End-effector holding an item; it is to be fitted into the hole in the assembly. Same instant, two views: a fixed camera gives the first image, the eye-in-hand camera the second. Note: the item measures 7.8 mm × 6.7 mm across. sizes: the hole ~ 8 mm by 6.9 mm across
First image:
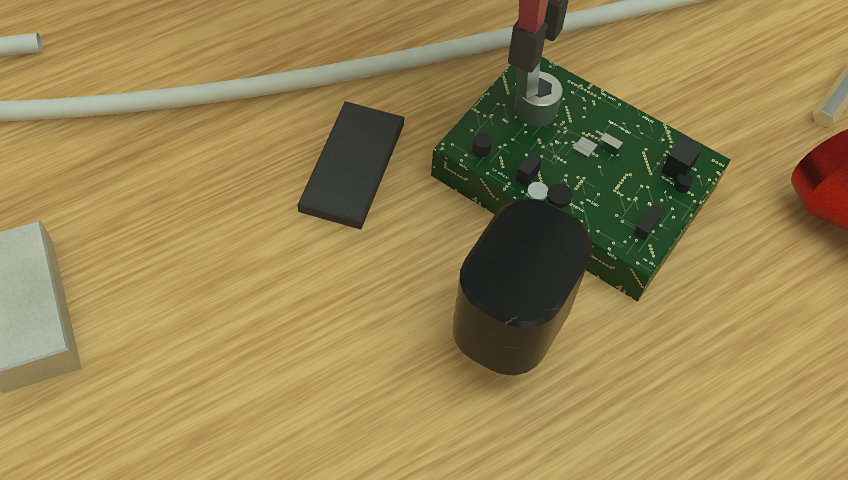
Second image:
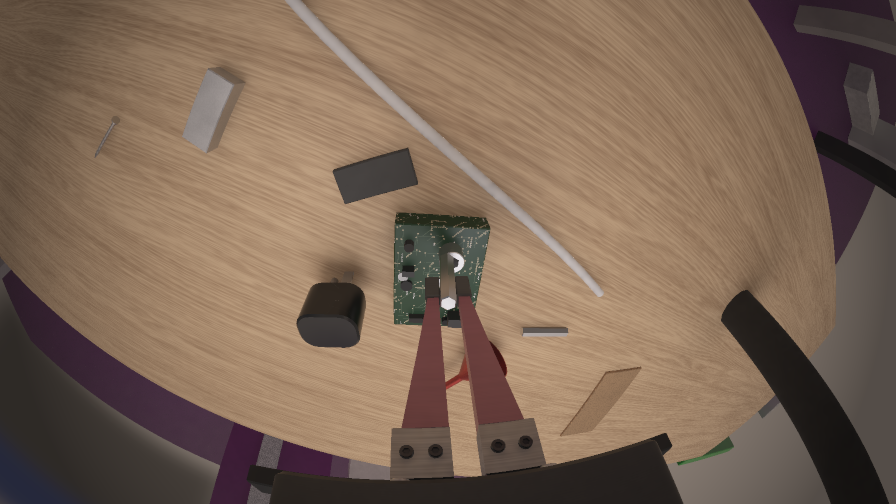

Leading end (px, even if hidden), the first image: (526, 89)
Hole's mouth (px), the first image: (540, 87)
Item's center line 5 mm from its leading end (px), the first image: (527, 78)
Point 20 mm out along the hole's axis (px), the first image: (550, 41)
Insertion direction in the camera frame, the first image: [-0.04, 0.52, 0.85]
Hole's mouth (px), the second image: (452, 263)
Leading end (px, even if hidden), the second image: (446, 258)
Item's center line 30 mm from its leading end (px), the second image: (447, 290)
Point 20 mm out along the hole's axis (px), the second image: (455, 285)
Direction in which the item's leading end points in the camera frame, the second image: [-0.02, -0.46, 0.89]
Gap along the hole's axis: 0.4 mm
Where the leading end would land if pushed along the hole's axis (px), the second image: (446, 258)
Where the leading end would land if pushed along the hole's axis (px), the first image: (526, 90)

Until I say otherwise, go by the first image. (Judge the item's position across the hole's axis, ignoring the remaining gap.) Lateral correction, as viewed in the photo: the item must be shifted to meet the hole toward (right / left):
Right

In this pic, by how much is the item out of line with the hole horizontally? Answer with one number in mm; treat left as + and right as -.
+3.9 mm

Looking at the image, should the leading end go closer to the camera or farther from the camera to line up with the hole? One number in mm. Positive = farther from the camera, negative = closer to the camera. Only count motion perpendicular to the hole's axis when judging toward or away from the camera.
2.0

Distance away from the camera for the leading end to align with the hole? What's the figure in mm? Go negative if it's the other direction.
2.0

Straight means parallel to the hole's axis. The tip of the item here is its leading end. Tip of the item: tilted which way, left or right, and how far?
4.9° to the right

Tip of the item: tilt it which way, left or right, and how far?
4.9° to the left
